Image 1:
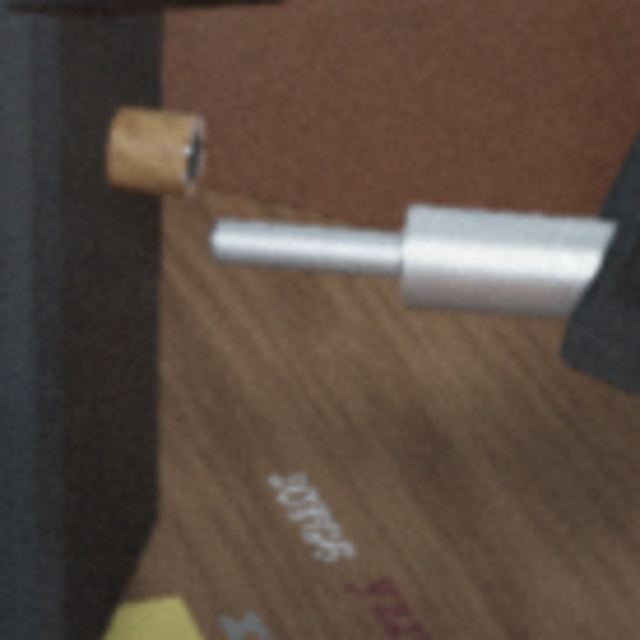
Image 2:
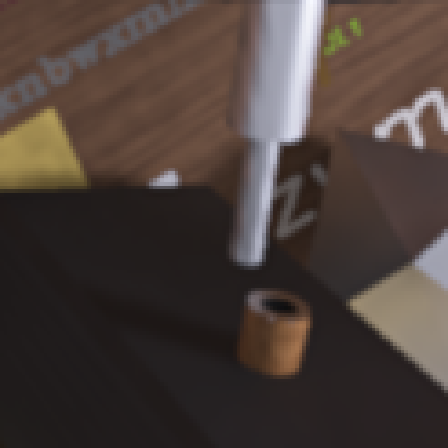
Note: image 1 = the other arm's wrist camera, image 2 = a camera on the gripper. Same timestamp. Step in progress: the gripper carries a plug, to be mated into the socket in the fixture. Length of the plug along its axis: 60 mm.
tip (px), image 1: (212, 241)
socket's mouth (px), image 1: (194, 157)
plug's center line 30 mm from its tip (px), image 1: (540, 268)
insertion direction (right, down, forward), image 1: [-0.97, -0.11, 0.21]
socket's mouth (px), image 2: (278, 306)
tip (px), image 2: (244, 260)
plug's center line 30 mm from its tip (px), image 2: (279, 32)
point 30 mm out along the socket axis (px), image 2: (328, 69)
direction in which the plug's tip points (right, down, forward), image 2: [-0.10, 0.94, 0.33]
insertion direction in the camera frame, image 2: [-0.15, 0.95, 0.29]
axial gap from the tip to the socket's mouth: 1.8 mm
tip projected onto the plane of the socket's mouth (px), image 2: (241, 273)
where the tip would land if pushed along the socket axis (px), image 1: (193, 238)
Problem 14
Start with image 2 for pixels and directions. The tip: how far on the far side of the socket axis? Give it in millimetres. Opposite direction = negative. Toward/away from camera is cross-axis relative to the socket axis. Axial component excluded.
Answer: 6.8
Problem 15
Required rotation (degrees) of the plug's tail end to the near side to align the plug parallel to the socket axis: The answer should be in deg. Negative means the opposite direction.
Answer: -3
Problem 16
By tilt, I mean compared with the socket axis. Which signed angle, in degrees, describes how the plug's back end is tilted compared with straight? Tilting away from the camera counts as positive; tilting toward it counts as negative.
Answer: -3°
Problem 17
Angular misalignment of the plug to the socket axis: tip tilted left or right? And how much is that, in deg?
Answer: right, 2°
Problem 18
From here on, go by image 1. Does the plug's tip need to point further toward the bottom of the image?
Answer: No
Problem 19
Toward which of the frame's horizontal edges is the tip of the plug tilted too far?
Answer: Toward the bottom edge
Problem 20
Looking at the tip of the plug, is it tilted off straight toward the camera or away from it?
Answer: Toward
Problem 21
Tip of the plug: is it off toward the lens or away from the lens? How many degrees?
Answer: Toward the lens, 3°
